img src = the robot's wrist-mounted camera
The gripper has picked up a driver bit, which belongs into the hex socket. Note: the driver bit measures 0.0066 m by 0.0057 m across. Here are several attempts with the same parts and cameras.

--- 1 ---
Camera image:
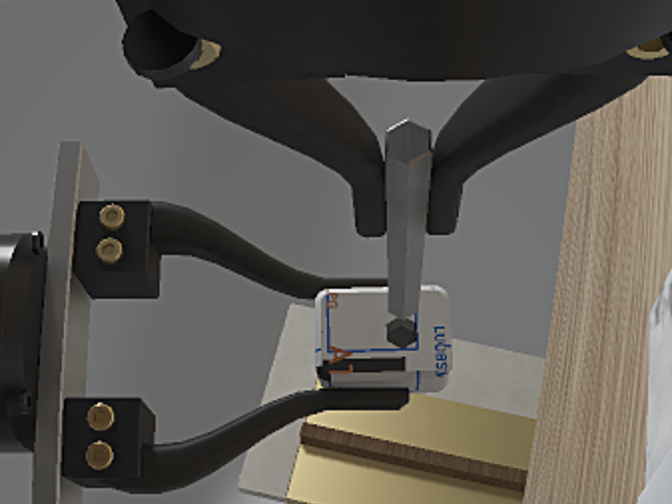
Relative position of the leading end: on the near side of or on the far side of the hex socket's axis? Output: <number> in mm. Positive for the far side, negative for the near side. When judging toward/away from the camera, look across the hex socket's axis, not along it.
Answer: 0
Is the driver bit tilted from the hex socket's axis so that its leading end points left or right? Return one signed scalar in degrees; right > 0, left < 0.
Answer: 0
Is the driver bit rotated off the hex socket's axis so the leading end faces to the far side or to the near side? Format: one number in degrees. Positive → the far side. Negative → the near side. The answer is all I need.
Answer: 0
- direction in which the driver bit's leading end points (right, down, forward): [0.01, 0.25, 0.97]

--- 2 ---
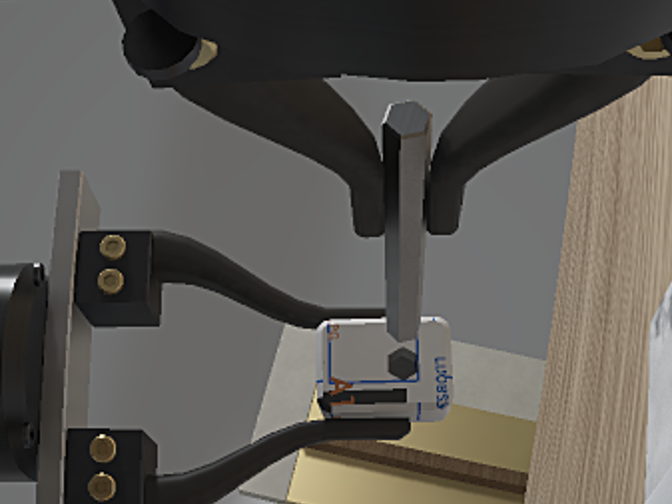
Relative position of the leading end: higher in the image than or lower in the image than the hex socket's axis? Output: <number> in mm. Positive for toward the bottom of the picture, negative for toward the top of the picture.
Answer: -1
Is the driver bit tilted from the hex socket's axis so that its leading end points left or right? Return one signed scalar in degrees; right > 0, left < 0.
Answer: 0
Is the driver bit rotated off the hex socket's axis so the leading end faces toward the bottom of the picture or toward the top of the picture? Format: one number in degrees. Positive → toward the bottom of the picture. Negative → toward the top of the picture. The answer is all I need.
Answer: 7
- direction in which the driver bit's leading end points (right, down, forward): [0.02, 0.37, 0.93]

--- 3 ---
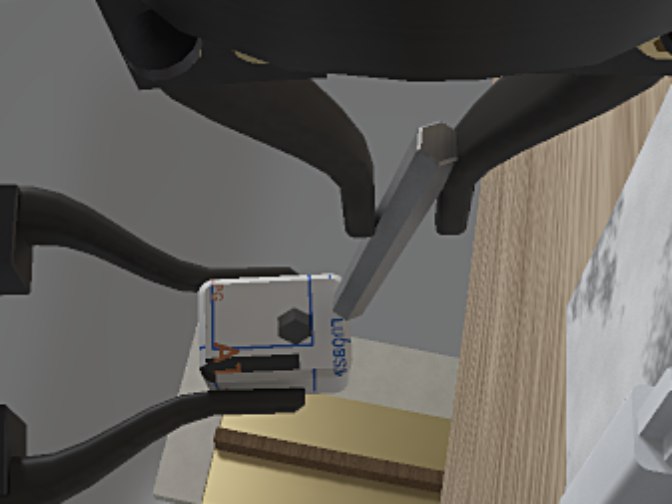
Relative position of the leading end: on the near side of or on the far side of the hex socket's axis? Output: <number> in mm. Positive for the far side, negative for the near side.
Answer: 4
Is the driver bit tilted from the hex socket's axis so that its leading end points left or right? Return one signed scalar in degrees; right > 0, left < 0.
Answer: -8
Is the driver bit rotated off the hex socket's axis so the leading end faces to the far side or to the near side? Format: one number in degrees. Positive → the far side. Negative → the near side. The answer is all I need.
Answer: 0
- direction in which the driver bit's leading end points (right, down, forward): [-0.20, 0.26, 0.94]

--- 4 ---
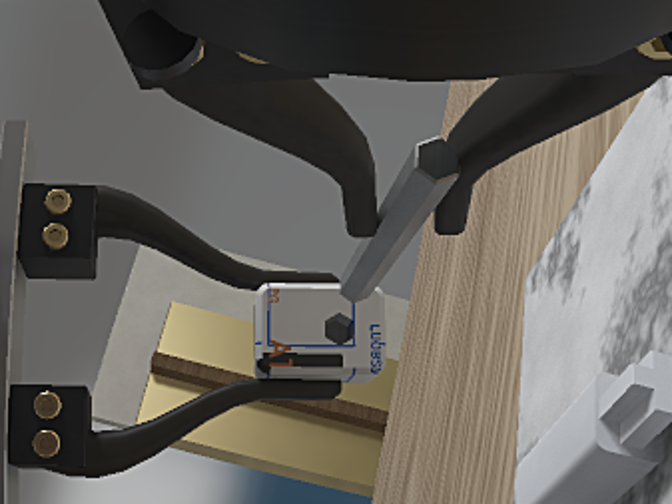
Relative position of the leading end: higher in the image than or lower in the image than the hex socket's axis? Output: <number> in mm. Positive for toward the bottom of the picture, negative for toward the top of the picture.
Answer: -2
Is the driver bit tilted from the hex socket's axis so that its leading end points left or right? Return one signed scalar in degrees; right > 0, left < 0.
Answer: -1
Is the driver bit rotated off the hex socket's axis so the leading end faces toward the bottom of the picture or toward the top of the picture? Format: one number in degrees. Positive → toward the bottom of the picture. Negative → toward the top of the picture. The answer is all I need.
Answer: 0
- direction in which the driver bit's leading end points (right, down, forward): [-0.18, 0.17, 0.97]

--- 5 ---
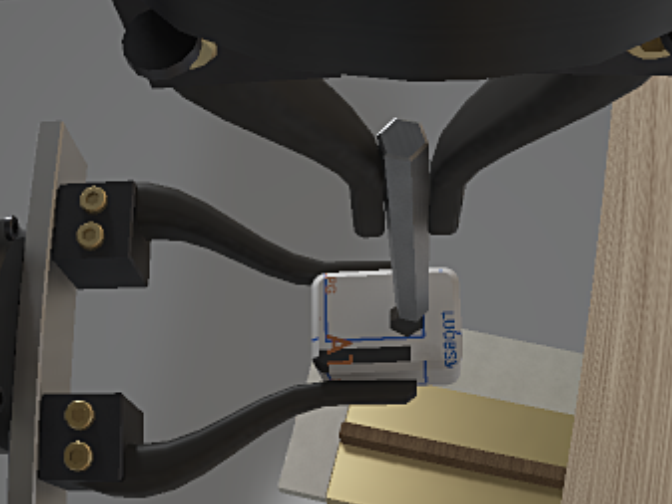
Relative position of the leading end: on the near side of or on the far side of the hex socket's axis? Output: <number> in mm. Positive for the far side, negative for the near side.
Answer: 2
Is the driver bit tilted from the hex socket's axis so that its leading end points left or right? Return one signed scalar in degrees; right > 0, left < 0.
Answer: -1
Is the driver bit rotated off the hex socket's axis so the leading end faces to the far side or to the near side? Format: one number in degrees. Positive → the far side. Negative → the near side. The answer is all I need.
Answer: -1
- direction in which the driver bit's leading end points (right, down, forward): [0.05, 0.27, 0.96]

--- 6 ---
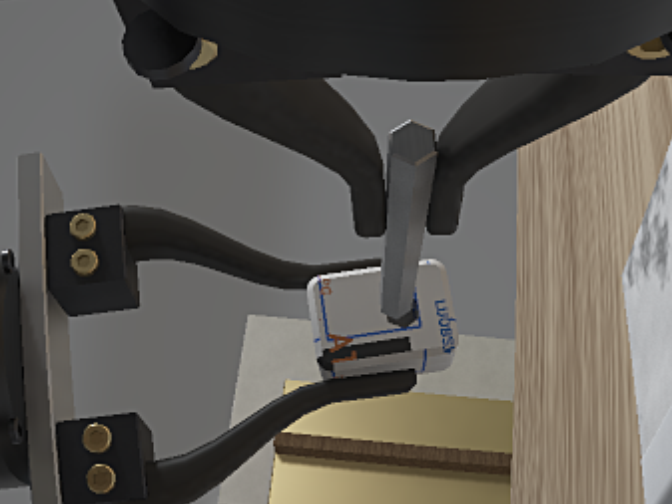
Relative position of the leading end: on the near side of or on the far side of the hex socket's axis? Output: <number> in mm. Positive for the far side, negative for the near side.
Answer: -2
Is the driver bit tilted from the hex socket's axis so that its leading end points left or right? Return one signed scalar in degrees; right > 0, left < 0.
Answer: -1
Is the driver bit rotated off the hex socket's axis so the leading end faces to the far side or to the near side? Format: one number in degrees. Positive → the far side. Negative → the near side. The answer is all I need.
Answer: 0
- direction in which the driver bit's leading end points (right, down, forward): [-0.02, 0.25, 0.97]

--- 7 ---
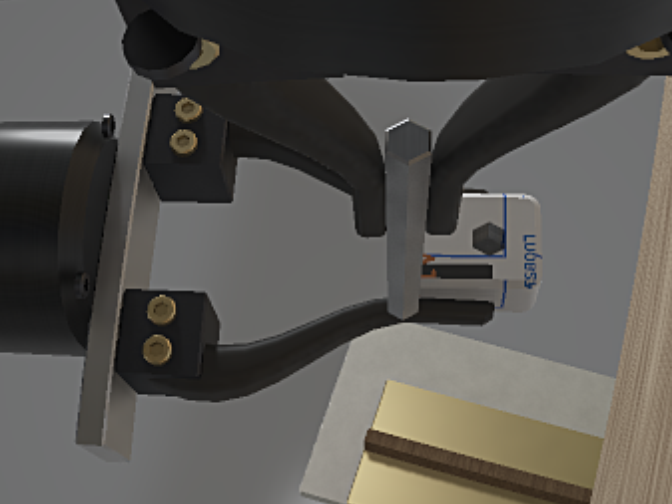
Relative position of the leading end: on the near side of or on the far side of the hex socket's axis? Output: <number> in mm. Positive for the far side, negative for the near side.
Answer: -14
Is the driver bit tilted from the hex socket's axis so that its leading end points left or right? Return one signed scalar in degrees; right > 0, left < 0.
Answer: -3
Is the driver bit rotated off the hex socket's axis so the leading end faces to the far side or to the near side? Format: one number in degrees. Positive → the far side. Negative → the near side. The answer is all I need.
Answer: 1
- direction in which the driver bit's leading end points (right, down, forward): [0.01, 0.25, 0.97]
